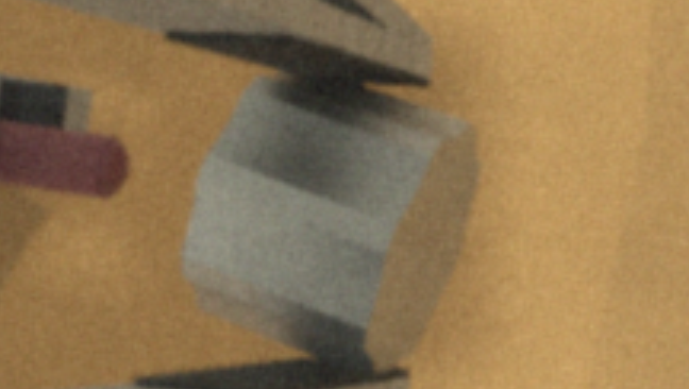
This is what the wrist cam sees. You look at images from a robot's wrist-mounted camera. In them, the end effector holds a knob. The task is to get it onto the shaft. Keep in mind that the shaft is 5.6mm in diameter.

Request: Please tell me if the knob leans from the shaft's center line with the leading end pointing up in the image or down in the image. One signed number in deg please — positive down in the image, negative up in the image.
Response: -12

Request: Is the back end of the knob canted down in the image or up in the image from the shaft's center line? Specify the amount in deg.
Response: 12° down

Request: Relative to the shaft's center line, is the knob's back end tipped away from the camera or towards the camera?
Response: away

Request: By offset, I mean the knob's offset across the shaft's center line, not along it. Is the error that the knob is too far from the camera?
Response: No

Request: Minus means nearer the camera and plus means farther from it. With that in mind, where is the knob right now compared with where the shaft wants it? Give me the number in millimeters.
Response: -4.1 mm
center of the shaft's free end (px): (118, 168)
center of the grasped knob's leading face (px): (247, 184)
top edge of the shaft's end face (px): (121, 146)
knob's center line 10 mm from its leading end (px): (355, 225)
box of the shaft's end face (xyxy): [107, 146, 129, 190]
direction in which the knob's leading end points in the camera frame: [-0.89, -0.31, 0.33]
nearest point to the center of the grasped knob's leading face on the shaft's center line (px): (267, 189)
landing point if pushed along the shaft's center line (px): (95, 163)
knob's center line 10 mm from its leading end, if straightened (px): (359, 200)
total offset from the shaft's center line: 4.1 mm
